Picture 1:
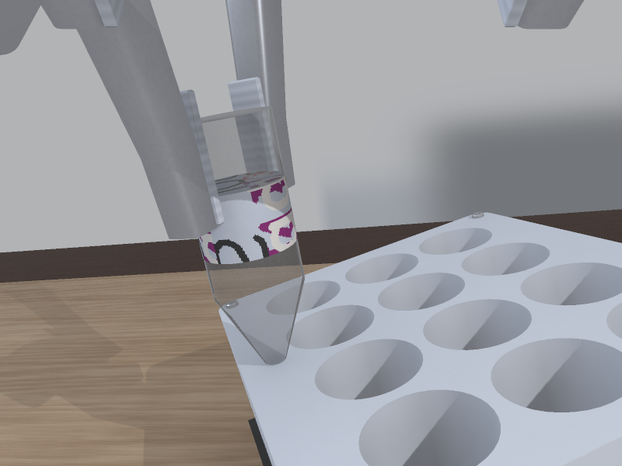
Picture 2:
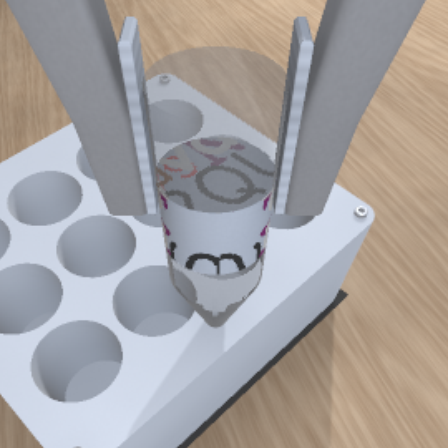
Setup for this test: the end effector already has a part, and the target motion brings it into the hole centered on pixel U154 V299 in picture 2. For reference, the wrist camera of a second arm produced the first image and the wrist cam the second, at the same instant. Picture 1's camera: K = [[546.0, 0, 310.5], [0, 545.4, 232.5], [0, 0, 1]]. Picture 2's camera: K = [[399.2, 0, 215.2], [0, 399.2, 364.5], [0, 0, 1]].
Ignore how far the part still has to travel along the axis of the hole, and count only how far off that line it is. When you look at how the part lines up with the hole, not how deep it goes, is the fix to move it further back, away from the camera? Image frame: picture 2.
Yes
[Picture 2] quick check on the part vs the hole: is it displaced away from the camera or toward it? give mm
toward the camera, 10.3 mm
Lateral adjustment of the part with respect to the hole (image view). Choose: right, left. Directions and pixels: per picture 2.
Left
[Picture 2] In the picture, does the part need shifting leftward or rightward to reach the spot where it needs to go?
It needs shifting leftward.
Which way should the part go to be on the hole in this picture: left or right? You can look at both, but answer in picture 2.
left
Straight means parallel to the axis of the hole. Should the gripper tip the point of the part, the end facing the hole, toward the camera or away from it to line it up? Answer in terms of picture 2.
Away from it
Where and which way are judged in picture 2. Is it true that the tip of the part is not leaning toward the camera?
No
